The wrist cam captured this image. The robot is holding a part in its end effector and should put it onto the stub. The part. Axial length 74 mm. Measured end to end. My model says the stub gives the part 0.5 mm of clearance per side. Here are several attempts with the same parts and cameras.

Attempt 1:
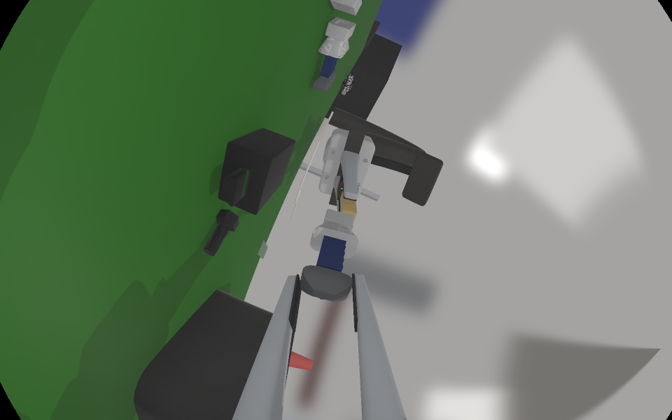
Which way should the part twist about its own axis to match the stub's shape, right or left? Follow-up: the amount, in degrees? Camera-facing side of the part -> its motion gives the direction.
0°

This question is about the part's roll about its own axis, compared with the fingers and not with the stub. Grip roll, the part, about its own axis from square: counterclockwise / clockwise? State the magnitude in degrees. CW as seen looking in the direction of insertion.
16° clockwise

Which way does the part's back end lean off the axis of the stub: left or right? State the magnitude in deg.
5° left
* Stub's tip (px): (348, 215)

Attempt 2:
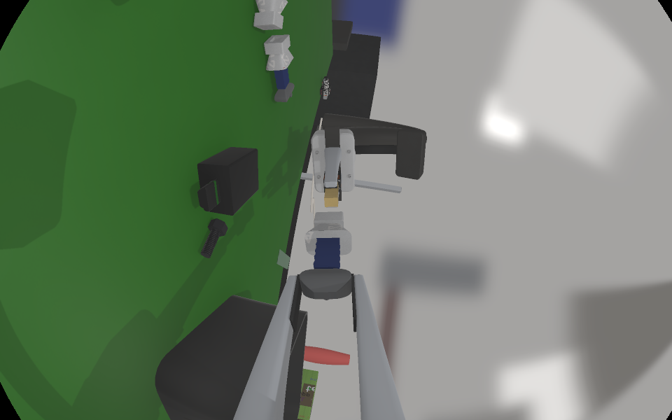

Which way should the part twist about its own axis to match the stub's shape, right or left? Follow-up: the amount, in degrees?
0°

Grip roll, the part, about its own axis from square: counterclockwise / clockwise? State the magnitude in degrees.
0°

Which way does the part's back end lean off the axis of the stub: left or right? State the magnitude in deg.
0°
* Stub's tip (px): (331, 202)

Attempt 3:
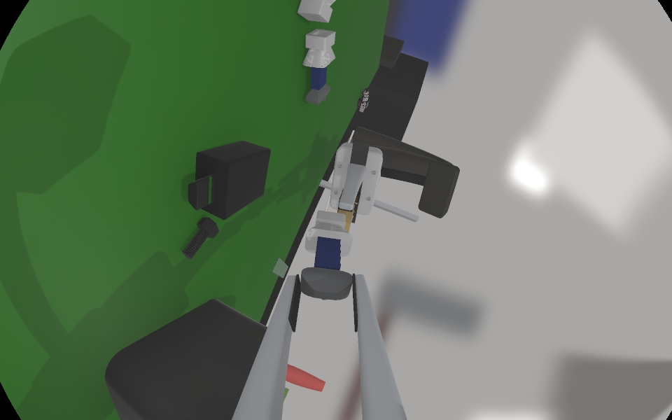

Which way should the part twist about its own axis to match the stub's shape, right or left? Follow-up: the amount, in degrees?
2° left

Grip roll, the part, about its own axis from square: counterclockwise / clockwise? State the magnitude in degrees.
11° clockwise

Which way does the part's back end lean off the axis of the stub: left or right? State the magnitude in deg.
10° right
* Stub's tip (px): (341, 226)

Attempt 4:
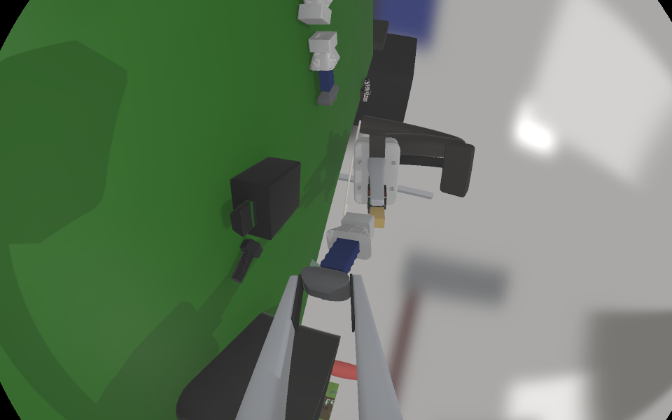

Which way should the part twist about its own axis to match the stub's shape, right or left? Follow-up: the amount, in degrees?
3° right

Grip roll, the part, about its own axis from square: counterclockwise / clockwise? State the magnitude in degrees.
3° counterclockwise

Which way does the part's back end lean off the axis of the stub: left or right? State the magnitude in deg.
14° left
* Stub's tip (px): (377, 223)

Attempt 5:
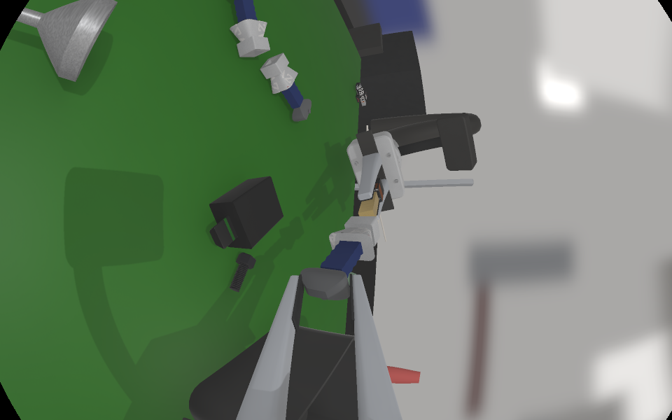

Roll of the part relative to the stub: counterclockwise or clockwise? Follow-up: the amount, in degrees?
6° clockwise

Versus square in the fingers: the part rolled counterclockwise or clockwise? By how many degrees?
12° counterclockwise

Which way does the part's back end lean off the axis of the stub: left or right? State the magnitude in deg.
13° left
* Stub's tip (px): (367, 216)

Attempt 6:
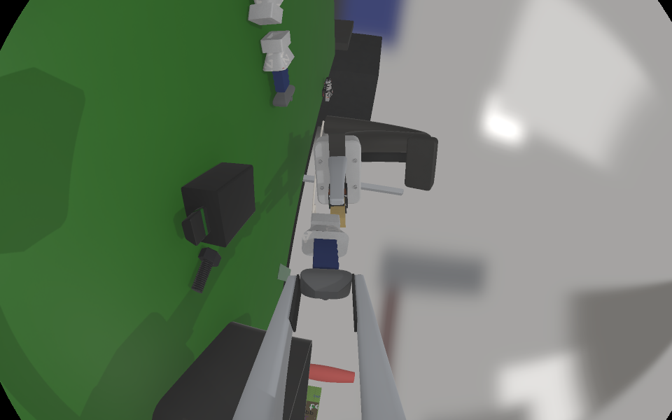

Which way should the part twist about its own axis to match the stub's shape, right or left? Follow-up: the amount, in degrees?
8° left

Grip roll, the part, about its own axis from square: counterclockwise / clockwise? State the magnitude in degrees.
8° clockwise

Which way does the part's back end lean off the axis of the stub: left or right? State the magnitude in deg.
3° right
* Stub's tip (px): (337, 222)
